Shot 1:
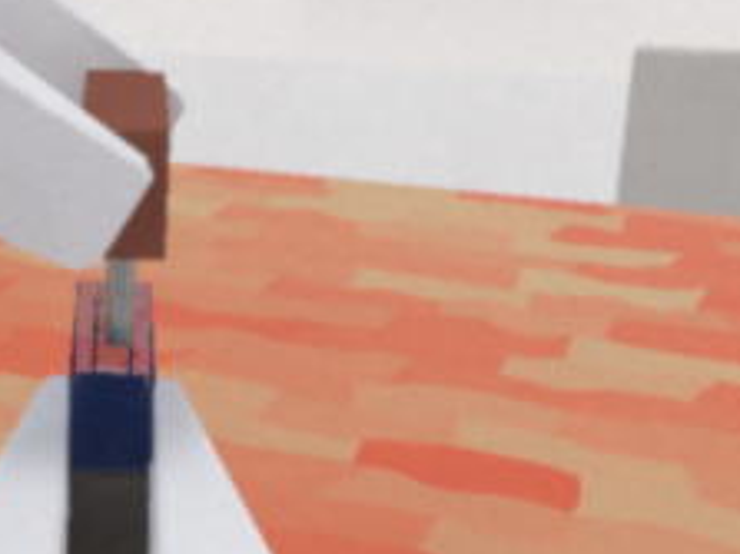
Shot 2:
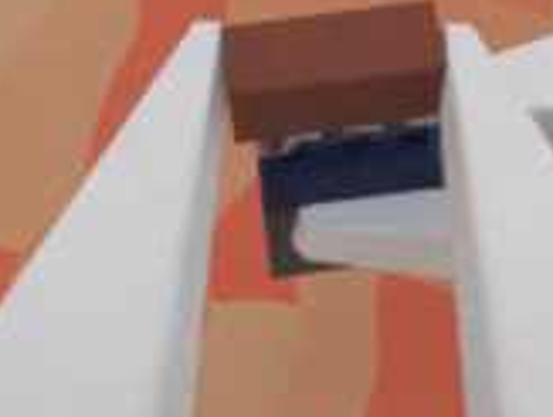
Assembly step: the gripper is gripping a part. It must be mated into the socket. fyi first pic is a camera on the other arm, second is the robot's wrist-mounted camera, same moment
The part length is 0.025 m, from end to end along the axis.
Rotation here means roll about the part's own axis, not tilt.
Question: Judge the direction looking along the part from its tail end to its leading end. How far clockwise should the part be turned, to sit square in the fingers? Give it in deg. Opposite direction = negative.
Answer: 9.1
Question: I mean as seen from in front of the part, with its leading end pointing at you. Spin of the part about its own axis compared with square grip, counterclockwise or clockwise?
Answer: clockwise
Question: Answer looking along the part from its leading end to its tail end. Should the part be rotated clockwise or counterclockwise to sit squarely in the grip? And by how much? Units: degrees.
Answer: 9.1° counterclockwise
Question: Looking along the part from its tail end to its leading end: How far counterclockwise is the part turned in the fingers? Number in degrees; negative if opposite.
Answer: 9.1
